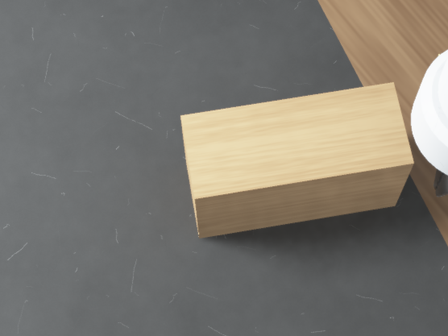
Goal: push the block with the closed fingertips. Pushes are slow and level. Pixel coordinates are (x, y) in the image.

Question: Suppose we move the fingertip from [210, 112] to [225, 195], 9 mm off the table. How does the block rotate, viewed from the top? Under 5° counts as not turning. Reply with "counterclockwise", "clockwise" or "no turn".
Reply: counterclockwise
